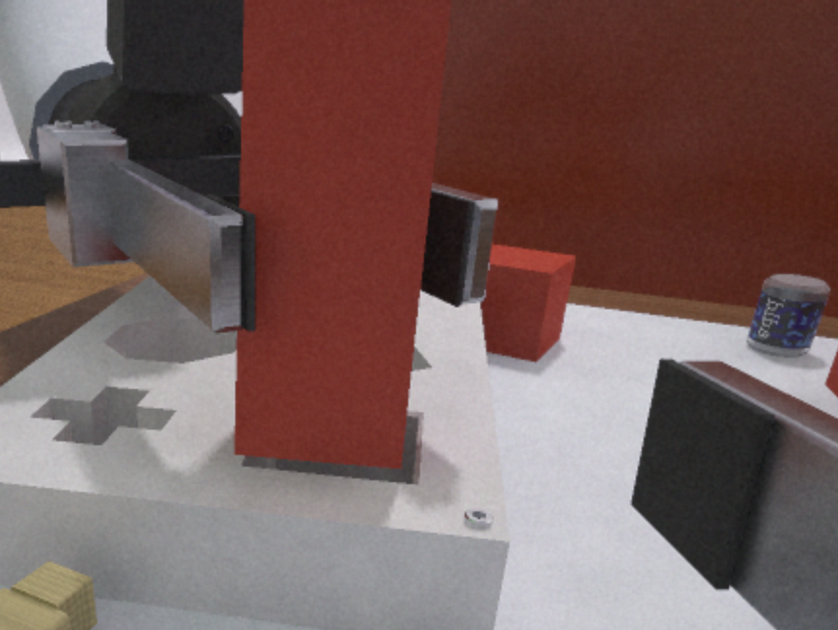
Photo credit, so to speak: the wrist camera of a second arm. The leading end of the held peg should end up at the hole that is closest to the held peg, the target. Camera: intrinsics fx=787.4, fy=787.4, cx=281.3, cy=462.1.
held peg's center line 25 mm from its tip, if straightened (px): (328, 324)
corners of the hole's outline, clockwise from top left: (277, 400), (419, 413), (414, 482), (246, 464)
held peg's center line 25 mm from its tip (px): (330, 321)
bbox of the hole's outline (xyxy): [246, 400, 419, 482]
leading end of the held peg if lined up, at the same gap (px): (339, 428)
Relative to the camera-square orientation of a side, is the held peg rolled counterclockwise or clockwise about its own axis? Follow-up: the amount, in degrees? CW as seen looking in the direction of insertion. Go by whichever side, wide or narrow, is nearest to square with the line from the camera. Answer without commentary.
3° clockwise
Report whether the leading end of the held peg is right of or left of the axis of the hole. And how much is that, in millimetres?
3.5 mm left
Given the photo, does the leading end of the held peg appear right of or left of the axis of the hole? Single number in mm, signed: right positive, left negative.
-3.5
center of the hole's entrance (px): (338, 437)
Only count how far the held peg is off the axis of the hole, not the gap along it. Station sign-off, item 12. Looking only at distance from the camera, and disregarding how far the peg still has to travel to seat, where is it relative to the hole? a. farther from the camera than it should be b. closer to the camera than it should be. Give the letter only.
b
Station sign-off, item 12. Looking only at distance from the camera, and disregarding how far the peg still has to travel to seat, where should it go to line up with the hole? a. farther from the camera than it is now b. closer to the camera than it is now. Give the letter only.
a
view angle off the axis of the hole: 64°
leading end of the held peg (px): (323, 434)
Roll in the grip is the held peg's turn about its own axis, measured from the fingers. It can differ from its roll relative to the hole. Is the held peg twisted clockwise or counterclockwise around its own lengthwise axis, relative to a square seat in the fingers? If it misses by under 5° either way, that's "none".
clockwise
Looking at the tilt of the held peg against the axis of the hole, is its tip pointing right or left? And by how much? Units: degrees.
1° left
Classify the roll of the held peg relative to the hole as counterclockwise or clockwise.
counterclockwise
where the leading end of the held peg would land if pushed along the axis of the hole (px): (322, 442)
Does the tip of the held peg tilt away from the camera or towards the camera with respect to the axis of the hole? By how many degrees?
6° towards
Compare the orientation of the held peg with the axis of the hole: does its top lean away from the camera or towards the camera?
away
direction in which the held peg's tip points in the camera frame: [-0.04, 0.93, 0.37]
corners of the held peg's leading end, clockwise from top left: (259, 405), (399, 416), (401, 469), (234, 454)
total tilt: 6°
